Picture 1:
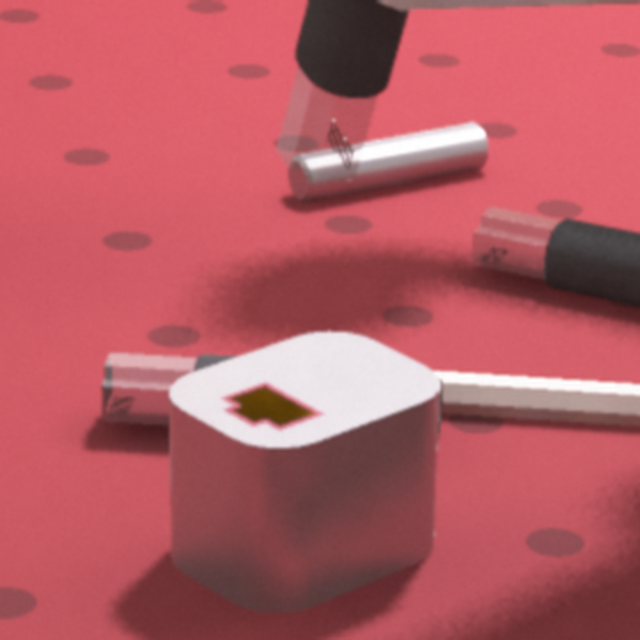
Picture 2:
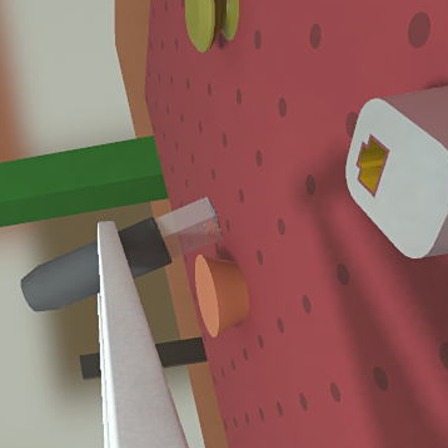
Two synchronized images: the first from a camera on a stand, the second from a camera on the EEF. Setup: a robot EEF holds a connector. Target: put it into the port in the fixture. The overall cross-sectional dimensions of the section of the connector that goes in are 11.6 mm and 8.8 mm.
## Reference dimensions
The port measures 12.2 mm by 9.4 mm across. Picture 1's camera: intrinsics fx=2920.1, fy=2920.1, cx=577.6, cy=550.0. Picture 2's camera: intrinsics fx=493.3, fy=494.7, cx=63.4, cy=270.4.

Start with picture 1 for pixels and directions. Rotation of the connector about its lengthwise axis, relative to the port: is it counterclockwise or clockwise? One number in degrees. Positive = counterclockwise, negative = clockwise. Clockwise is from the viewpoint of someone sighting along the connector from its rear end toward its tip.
-14

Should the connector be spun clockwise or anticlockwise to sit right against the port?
anticlockwise
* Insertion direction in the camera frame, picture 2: [0.99, -0.16, -0.05]
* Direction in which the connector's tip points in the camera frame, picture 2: [0.90, -0.38, -0.21]

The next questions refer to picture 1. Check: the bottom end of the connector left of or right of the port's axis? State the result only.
Right

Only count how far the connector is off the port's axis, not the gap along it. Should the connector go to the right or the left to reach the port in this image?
The left
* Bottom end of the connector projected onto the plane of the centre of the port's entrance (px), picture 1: (312, 415)
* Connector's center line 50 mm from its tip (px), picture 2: (49, 287)
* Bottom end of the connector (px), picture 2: (215, 217)
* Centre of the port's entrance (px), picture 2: (372, 165)

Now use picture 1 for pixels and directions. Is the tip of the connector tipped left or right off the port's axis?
Left

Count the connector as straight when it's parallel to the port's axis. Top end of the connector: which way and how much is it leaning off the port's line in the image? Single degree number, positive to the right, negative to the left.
12°
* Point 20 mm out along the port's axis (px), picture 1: (273, 285)
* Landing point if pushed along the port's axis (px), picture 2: (371, 191)

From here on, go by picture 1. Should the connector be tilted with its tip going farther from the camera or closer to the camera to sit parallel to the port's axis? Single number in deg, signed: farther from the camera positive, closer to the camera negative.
-11

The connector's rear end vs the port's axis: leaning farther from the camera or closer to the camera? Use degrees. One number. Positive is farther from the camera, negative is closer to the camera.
-11

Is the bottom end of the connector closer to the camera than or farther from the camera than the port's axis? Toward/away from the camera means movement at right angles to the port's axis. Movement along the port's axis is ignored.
Closer

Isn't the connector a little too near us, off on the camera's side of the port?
Yes
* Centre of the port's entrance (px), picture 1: (272, 406)
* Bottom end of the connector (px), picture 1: (316, 159)
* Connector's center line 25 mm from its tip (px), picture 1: (357, 10)
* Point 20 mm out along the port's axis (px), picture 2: (294, 179)
